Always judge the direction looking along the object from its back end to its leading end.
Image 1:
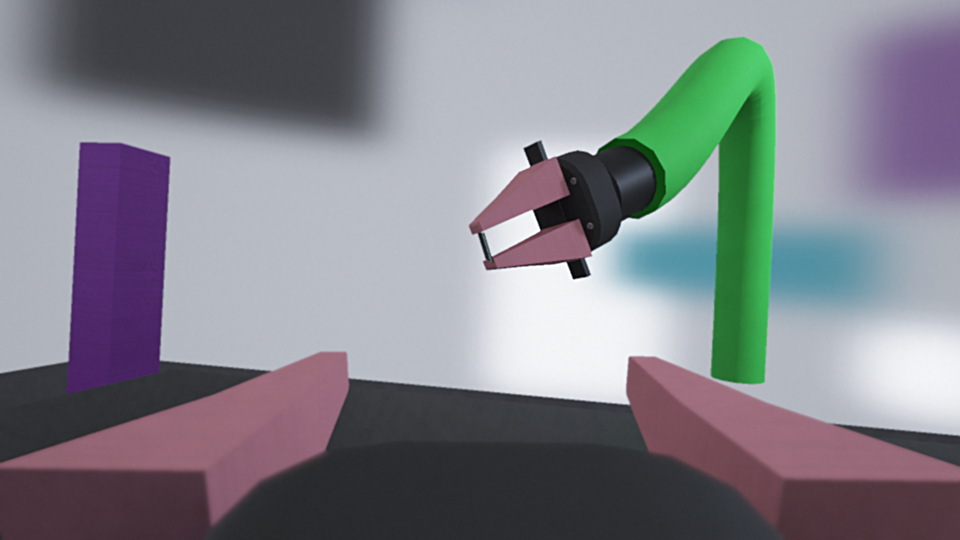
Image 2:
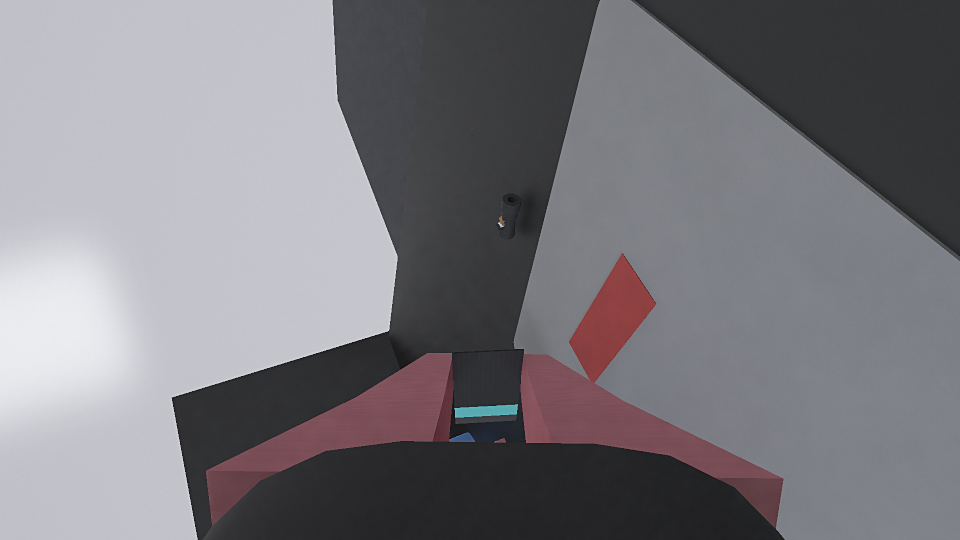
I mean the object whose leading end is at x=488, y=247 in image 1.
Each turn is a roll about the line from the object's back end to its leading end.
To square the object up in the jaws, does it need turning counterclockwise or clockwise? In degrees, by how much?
4° clockwise
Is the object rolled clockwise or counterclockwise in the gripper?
counterclockwise
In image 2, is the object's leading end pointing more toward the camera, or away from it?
away
